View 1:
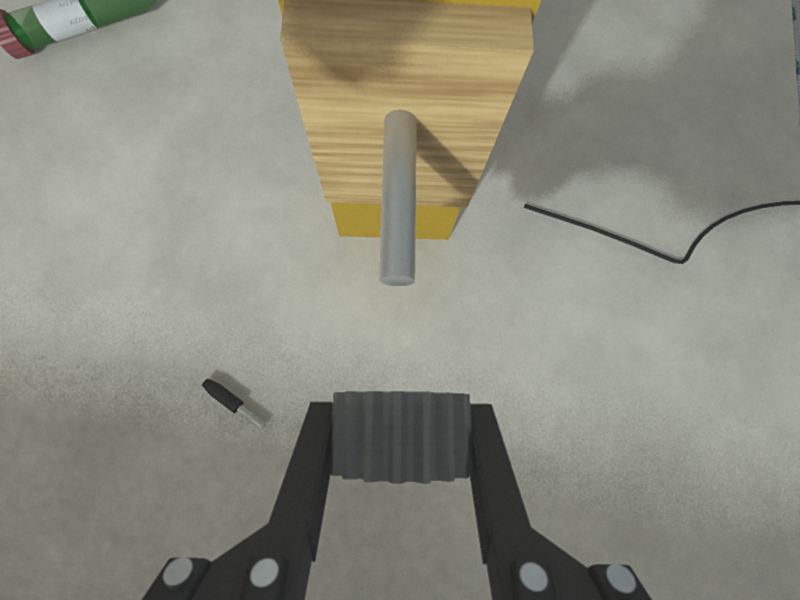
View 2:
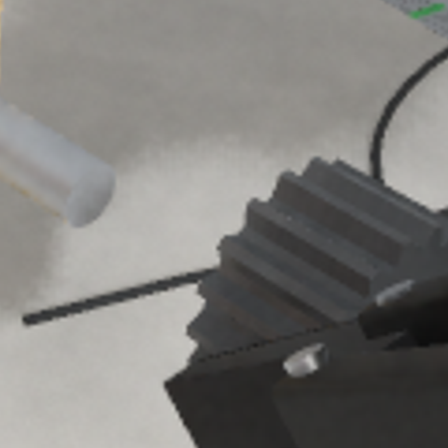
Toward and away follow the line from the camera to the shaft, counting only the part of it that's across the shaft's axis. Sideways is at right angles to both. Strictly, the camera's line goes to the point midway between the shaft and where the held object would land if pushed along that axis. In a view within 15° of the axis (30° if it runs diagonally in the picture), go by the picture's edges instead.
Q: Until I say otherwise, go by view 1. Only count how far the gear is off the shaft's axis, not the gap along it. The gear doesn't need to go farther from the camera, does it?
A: Yes, it does.
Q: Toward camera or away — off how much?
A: 4.4 mm toward the camera.
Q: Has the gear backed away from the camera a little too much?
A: No
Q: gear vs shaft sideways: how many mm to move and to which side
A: 1.8 mm, left
